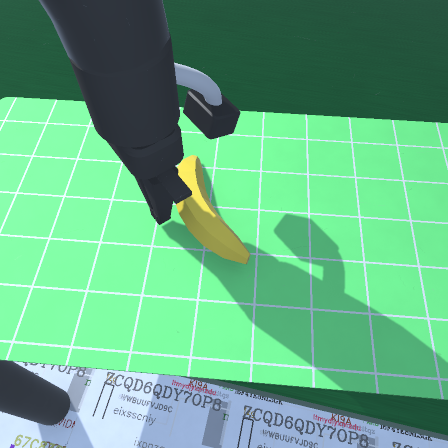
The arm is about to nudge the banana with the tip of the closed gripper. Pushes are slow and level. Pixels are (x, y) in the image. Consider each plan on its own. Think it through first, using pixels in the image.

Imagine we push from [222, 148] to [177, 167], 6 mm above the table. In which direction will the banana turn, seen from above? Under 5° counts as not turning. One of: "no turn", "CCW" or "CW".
Center of mass: [200, 207]
Looking along the push, its line passes 66 mm right of the center of mass.
Pushing on the right turns it counterclockwise.
Answer: CCW

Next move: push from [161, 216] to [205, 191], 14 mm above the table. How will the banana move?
Center of mass: [200, 207]
Looking along the push, its line passes 14 mm left of the center of mass.
Pushing on the left turns it clockwise.
Answer: It slides, and turns clockwise by about 35° (seen from above).

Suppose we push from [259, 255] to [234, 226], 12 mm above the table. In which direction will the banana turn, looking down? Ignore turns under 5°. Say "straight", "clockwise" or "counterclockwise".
Center of mass: [200, 207]
Looking along the push, its line passes 15 mm right of the center of mass.
The fingertip meets that side 82° from head-on, so it slides along it, and the force ends up near the center of mass.
Answer: straight
